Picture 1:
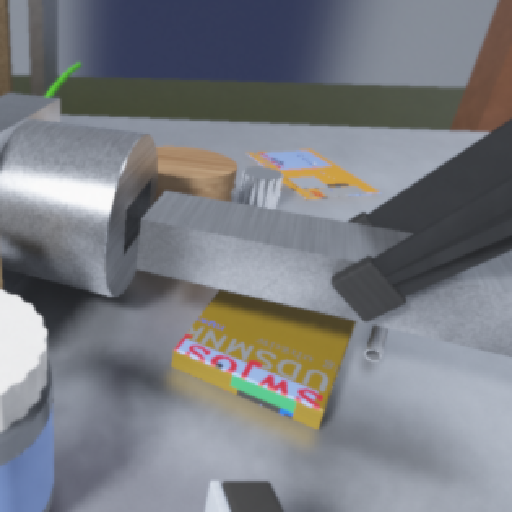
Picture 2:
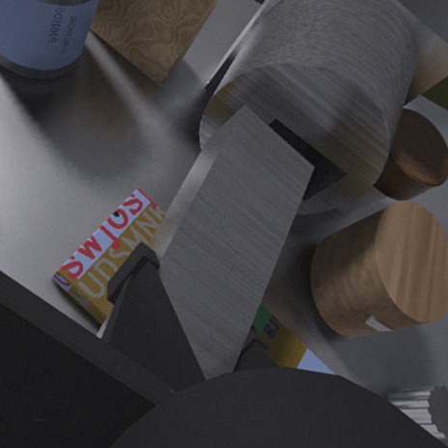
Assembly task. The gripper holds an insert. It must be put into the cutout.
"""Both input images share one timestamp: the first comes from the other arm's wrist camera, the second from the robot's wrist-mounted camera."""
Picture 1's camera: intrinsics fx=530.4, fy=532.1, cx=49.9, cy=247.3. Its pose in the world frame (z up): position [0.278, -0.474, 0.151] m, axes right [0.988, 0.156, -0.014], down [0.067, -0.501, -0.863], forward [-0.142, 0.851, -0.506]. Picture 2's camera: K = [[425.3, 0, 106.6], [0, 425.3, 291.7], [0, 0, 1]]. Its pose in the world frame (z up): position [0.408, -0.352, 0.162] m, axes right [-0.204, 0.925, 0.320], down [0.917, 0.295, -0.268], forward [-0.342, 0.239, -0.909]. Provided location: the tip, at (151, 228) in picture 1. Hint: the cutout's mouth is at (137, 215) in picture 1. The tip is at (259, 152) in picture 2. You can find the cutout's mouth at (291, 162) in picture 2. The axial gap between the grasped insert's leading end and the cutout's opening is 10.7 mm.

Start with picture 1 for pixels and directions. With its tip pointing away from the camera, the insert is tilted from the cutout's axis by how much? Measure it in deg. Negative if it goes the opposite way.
0
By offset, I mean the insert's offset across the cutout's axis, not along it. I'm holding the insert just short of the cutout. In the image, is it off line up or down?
down
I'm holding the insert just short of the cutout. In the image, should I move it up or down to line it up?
up
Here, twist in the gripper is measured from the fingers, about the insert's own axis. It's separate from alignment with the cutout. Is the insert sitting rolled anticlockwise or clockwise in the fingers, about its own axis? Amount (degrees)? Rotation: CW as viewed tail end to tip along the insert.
0°
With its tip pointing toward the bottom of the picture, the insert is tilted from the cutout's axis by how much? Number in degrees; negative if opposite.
0
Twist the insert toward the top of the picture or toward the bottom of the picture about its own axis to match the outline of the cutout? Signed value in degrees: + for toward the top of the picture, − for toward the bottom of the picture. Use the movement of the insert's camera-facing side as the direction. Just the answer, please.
-4
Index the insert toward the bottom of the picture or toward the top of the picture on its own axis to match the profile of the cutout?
Down
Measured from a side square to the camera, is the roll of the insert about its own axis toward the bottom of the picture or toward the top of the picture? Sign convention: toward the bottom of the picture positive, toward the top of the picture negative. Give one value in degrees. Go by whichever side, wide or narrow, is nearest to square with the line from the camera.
24
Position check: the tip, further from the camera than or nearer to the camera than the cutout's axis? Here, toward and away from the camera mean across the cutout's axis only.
Nearer
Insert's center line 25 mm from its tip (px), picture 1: (211, 240)
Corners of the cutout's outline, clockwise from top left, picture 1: (151, 177), (147, 221), (123, 256), (126, 209)
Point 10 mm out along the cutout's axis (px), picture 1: (159, 220)
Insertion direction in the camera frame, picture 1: [-0.90, -0.21, 0.38]
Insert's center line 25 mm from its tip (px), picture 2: (237, 196)
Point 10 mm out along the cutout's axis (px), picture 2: (284, 179)
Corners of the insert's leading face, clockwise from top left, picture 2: (208, 138), (244, 104), (314, 167), (272, 192)
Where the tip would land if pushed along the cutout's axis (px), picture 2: (268, 134)
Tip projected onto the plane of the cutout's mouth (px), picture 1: (127, 223)
